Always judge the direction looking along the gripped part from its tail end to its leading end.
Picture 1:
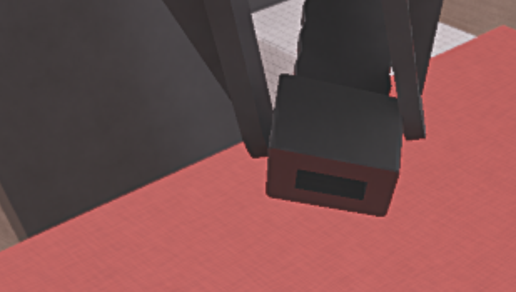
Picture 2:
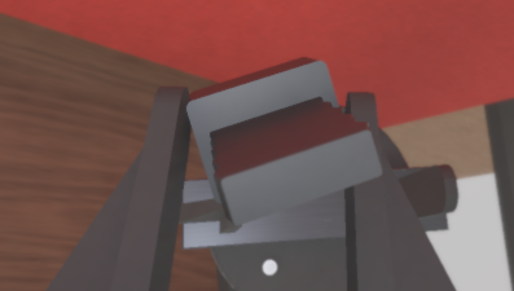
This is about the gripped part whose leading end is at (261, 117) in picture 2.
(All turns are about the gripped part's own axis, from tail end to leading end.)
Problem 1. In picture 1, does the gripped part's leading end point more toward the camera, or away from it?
toward

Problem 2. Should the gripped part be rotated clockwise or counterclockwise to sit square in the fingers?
clockwise
